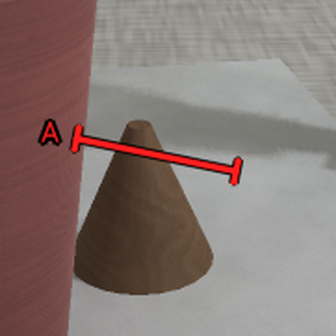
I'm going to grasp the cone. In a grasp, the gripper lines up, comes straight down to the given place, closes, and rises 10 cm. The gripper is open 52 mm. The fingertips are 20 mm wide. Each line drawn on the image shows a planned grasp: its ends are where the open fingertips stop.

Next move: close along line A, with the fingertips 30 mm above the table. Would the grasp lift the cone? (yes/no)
yes
